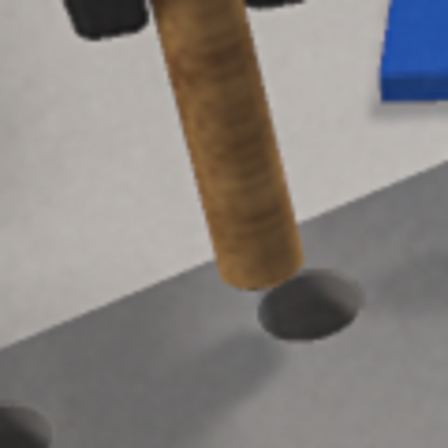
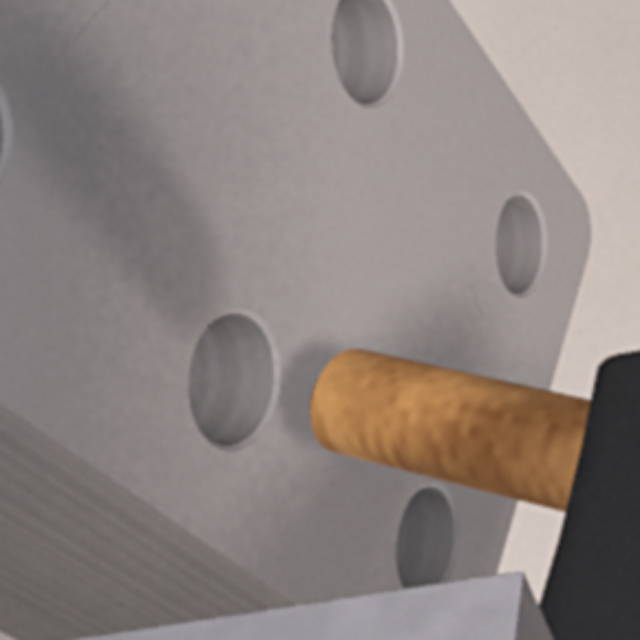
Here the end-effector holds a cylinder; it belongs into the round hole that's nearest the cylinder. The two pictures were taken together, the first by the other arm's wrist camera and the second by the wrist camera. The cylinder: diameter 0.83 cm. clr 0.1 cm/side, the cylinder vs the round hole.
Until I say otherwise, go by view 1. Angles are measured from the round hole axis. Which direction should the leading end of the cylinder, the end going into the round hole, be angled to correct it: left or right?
left
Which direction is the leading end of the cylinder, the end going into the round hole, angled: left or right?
right
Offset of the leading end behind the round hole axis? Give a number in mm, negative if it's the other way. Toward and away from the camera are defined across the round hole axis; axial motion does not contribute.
-2.1
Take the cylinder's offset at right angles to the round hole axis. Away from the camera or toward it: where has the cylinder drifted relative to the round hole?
Toward it
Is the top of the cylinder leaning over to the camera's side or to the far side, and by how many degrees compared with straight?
To the far side, 9 degrees.
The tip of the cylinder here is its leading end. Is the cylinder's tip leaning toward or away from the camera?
It's leaning toward the camera.
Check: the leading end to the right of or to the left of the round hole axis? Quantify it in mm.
Left, 3.6 mm
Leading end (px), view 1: [263, 271]
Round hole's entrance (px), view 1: [308, 304]
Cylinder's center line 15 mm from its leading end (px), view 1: [229, 134]
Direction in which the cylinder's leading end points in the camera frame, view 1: [0.13, 0.83, 0.55]
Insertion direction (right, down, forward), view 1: [0.05, 0.74, 0.67]
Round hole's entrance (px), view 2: [236, 379]
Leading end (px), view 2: [341, 398]
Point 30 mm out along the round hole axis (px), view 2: [585, 396]
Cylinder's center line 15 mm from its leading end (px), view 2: [497, 436]
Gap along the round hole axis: 6.8 mm
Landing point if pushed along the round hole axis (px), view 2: [268, 394]
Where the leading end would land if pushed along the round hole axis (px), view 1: [274, 324]
